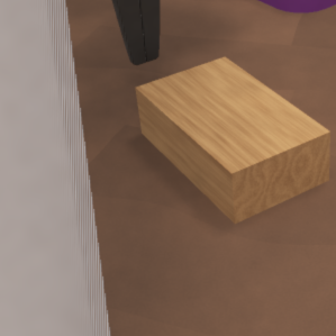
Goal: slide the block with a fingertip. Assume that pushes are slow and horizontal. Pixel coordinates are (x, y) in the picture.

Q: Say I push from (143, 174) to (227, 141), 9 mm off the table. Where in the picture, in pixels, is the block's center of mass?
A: (229, 132)

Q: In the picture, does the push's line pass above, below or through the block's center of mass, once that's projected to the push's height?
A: Through it

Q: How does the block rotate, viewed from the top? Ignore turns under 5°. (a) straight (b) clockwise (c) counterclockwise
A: a
